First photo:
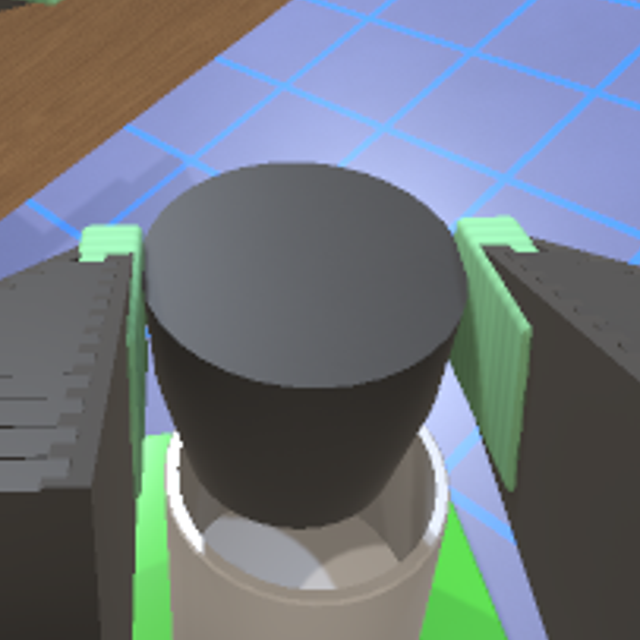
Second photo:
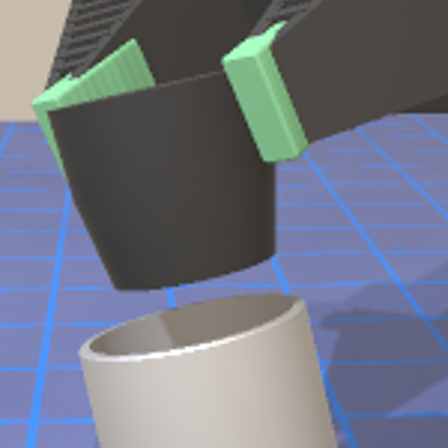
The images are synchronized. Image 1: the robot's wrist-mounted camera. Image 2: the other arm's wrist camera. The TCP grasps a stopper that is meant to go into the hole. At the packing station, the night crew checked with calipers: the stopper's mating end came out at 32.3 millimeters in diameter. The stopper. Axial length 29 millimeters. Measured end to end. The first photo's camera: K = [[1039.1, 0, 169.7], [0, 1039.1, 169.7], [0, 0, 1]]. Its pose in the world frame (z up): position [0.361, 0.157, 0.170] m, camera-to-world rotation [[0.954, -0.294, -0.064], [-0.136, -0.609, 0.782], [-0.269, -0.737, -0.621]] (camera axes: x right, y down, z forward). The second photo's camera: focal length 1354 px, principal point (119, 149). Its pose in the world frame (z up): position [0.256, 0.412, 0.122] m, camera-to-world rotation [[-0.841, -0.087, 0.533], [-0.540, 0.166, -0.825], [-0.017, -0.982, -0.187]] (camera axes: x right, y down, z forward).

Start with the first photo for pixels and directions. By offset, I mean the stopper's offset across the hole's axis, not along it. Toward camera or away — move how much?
1.3 mm away from the camera.
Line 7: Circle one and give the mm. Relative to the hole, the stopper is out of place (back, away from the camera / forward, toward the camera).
Forward, toward the camera, 1.3 mm
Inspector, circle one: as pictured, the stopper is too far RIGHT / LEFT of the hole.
Left
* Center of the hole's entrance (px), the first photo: (305, 470)
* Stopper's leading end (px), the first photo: (289, 435)
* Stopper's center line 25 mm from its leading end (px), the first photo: (299, 289)
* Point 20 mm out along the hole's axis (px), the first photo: (314, 365)
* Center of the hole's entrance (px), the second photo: (190, 323)
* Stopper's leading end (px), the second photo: (194, 269)
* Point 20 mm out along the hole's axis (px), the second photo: (163, 200)
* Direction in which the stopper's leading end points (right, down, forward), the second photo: [0.22, 0.97, 0.05]
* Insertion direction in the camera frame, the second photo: [0.22, 0.97, 0.05]
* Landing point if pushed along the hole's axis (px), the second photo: (206, 321)
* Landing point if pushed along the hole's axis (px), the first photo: (286, 476)
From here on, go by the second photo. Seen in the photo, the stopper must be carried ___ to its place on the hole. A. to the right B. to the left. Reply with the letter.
B
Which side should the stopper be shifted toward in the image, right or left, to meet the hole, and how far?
Left, 2.5 mm
